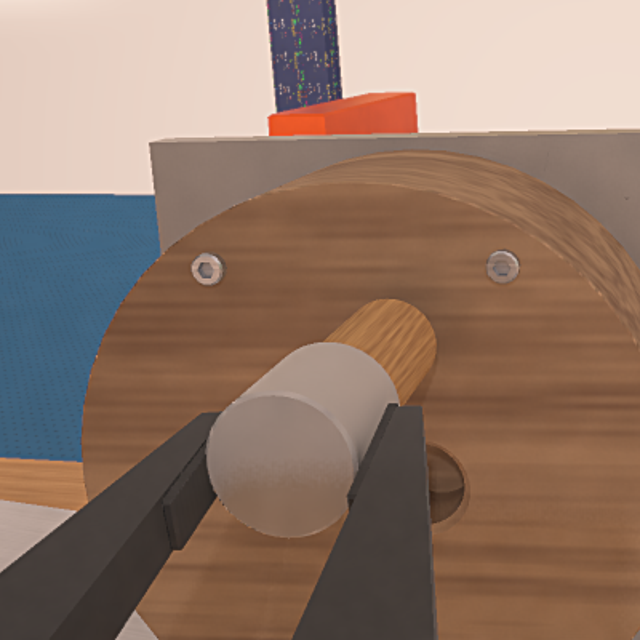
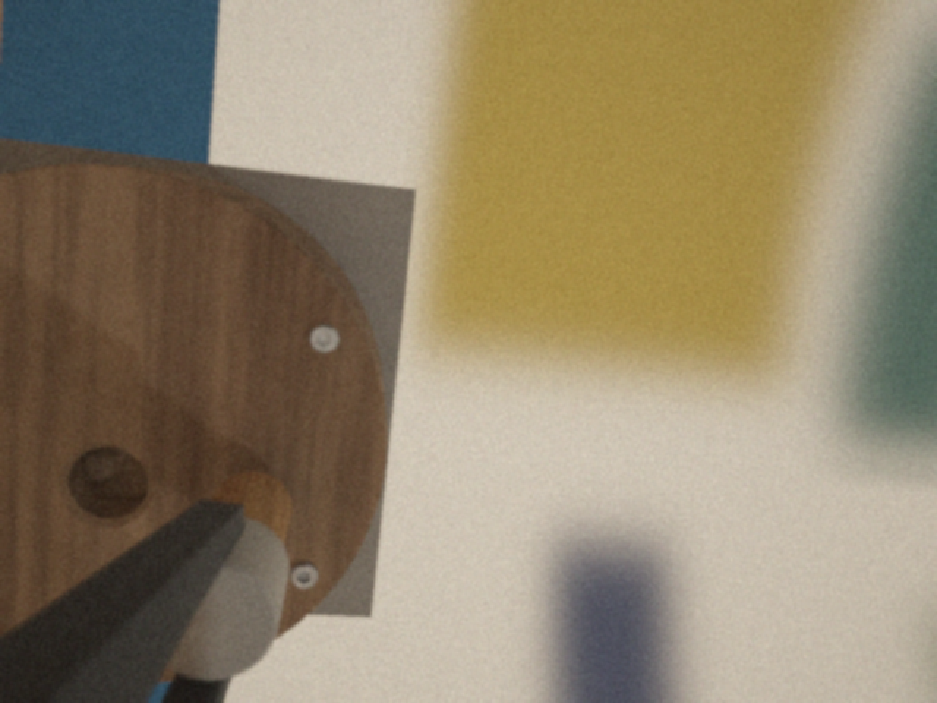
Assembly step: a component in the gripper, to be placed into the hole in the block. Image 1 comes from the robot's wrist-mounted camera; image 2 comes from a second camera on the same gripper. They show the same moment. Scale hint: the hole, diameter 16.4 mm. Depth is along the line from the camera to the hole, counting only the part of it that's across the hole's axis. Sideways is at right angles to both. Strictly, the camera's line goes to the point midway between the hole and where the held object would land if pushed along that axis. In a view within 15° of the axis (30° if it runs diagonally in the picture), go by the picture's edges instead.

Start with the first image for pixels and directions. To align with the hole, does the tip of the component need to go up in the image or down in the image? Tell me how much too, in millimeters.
Down, 31.4 mm
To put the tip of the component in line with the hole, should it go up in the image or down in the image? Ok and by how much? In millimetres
Down, 31.4 mm
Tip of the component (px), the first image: (390, 343)
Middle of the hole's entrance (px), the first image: (419, 488)
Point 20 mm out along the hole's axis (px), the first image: (384, 549)
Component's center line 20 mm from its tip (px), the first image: (348, 390)
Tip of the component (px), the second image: (252, 508)
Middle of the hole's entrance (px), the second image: (106, 485)
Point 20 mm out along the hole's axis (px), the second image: (70, 526)
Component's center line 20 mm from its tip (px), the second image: (236, 552)
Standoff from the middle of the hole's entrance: 8.4 mm
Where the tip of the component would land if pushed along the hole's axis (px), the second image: (257, 492)
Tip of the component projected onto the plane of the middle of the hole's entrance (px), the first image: (405, 327)
